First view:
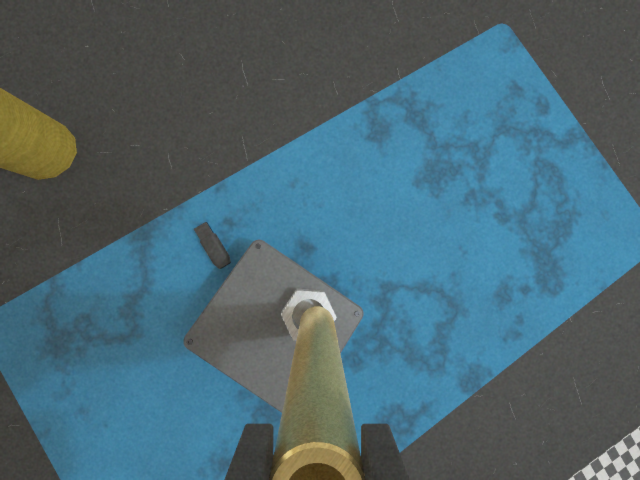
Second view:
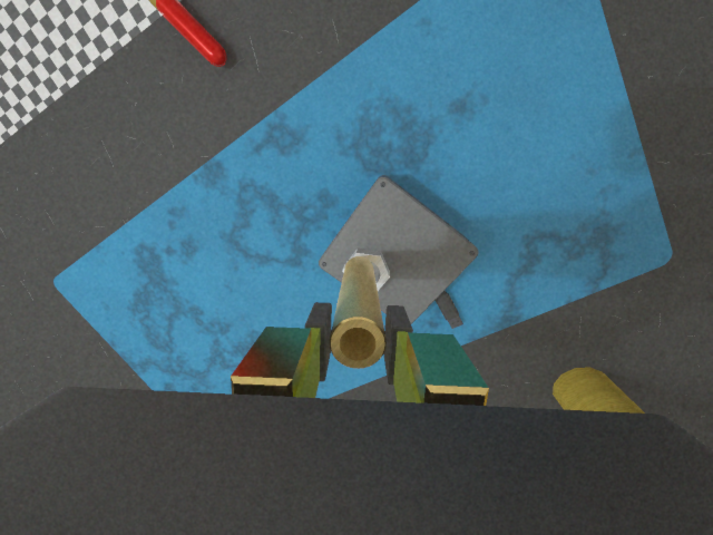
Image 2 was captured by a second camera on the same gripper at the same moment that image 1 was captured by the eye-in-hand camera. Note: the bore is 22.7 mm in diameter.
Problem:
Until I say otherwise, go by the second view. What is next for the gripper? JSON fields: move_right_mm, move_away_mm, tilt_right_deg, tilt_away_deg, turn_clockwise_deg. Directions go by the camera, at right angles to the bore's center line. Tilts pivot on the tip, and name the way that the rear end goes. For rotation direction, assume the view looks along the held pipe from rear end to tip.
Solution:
{"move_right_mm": 5.8, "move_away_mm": 3.3, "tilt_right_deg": -4, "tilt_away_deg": 7, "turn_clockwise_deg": 0}
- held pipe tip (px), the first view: (317, 323)
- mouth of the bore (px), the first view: (309, 316)
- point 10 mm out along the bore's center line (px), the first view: (309, 319)
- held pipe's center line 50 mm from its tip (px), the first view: (317, 360)
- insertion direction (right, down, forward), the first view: [-0.08, 0.11, 0.99]
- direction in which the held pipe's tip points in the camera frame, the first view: [0.00, 0.00, 1.00]
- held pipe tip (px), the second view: (359, 270)
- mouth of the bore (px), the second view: (365, 274)
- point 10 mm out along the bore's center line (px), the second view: (364, 279)
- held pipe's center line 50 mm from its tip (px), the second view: (358, 291)
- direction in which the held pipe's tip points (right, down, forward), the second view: [0.02, -0.24, 0.97]
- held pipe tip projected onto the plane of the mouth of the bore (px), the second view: (359, 269)
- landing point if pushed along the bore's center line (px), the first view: (316, 322)
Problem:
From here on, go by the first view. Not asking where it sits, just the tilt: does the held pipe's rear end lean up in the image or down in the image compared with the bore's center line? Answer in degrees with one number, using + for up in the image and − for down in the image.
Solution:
-6
